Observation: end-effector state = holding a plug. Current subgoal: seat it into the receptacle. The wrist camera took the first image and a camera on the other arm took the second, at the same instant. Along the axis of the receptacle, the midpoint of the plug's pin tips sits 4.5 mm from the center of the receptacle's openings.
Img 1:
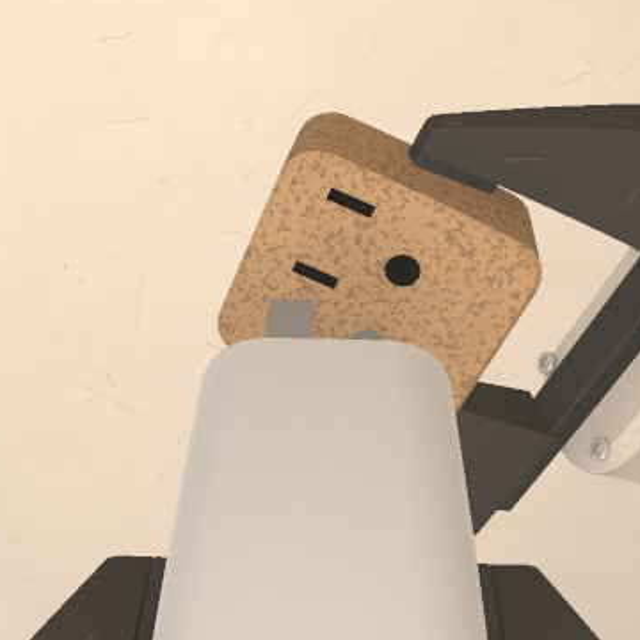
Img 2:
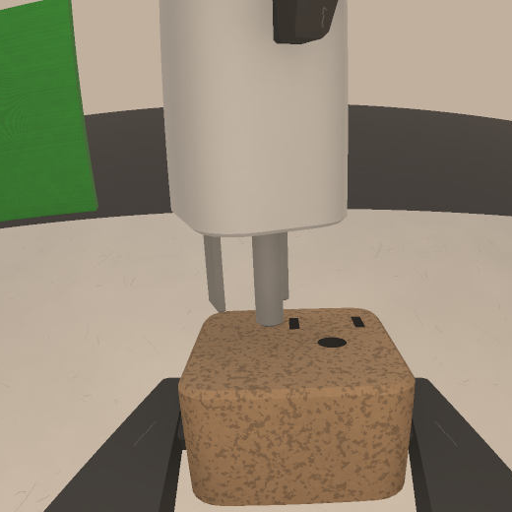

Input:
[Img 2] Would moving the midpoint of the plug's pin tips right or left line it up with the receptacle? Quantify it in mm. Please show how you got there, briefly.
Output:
Tip at (258, 310), receptacle at (328, 331)
Gap along the axis ≈ 4.5 mm
Pushed straight in, it lands at (259, 333)
Its miss has a component of 69.8 px left
Scale that way ≈ 5.33 px/mm
Offset = 69.8 / 5.33 = 13.1 mm
Answer: Right, 13.1 mm

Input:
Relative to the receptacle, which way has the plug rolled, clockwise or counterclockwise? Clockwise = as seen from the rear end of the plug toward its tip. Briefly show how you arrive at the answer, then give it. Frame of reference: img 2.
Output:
Across its tip, its midline runs from (221, 317) to (293, 303)
Matched to the receptacle, that would run from (219, 311) to (296, 309)
So it's rolled about 22° counterclockwise
Answer: Counterclockwise

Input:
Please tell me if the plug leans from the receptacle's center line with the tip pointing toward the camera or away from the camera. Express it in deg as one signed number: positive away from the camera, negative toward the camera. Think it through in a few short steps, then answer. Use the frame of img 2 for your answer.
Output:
If it were straight, the plug would be seen about 73° from end-on
It's seen about 67° from end-on
Its rear end leans 73 - 67 = 6° toward the camera, so its tip points away from the camera
Answer: 6

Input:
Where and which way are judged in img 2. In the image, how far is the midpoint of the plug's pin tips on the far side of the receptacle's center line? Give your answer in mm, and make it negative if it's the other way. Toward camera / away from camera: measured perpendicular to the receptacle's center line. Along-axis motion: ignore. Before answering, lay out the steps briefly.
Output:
Img 2: tip at (258, 310), receptacle at (328, 331)
Img 1: tip at (327, 339), receptacle at (365, 254)
Let g be the gap along the axis, d the offset away from img 2's camera, and s the offset to the right in img 2
s ≈ -13.1 mm
In img 2 it looks 3.7 mm out along the axis: 0.94 g + 0.33 d + 0.02 s = 3.7
In img 1 it looks -3.4 mm across the axis (right is positive): -0.95 d + 0.3 s = -3.4
Solving: g = 4.4 mm, d = -0.6 mm
Answer: -0.6

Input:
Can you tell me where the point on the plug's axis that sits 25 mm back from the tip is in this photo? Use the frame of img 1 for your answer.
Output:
(324, 450)

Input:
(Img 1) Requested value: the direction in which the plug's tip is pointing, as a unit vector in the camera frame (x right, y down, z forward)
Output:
[0.02, -0.70, 0.71]

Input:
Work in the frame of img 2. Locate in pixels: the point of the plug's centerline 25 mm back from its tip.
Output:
(251, 174)

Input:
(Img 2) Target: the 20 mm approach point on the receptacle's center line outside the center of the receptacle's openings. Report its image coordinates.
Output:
(329, 225)

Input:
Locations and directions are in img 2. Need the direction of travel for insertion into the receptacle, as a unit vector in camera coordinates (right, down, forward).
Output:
[0.02, 0.93, 0.38]

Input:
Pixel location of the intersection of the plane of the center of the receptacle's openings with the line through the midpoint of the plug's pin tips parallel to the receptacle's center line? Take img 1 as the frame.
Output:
(330, 324)

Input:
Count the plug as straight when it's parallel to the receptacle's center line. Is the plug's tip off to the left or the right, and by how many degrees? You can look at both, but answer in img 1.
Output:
The left, 6°

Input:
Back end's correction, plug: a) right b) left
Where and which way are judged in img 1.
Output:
b
